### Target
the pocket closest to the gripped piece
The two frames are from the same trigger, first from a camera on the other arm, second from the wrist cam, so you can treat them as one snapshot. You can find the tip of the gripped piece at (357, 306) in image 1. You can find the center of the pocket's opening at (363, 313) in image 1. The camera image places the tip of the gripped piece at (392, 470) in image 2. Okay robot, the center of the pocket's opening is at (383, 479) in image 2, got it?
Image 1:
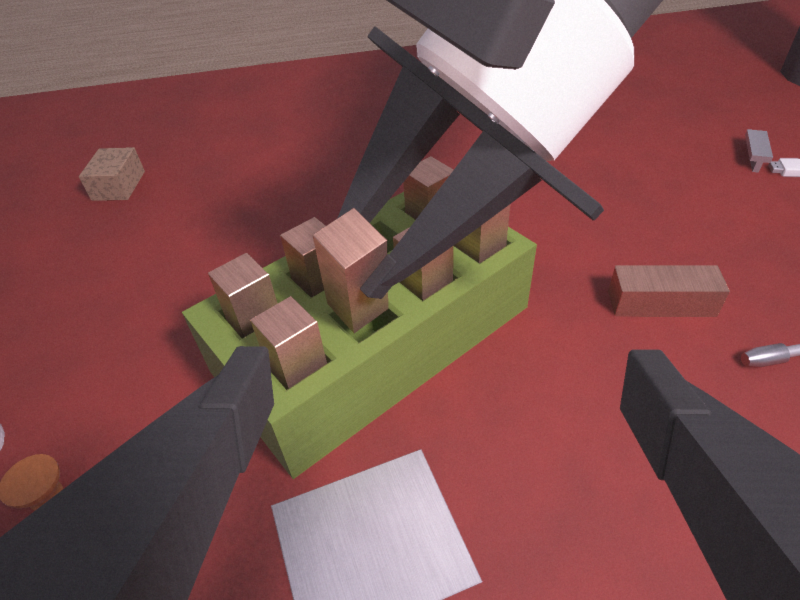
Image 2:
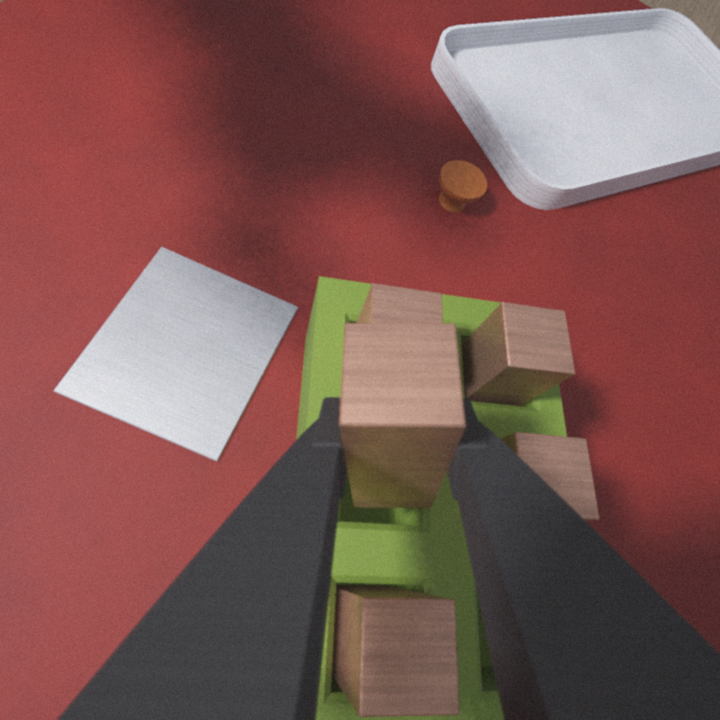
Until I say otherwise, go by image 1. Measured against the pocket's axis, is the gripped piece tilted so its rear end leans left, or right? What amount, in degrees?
Right, 1 degree
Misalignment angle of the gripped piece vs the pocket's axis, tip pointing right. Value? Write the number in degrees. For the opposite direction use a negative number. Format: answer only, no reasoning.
-1
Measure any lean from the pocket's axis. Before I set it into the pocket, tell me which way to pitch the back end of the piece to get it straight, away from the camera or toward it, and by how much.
Away from the camera by 15°
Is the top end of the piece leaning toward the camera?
Yes
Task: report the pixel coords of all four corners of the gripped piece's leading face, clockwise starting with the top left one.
(327, 304), (361, 280), (388, 308), (354, 334)
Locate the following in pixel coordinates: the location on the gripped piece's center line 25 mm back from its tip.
(354, 281)
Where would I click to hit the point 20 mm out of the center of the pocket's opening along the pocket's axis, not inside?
(359, 285)
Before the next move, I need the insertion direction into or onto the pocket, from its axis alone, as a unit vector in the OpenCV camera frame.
[0.05, 0.69, 0.72]
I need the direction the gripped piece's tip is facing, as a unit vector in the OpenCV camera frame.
[-0.01, 0.48, 0.88]
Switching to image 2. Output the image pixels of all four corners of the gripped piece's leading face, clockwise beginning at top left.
(356, 435), (427, 436), (430, 508), (354, 507)
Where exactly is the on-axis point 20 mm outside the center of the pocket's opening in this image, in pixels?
(401, 467)
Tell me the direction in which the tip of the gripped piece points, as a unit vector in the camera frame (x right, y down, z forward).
[0.03, 0.51, 0.86]
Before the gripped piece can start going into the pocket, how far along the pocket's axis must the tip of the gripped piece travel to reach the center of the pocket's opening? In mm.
5.4 mm
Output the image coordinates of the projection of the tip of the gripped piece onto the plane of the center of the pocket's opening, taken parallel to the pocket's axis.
(387, 473)
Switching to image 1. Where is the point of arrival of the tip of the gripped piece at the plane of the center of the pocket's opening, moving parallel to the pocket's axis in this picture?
(358, 313)
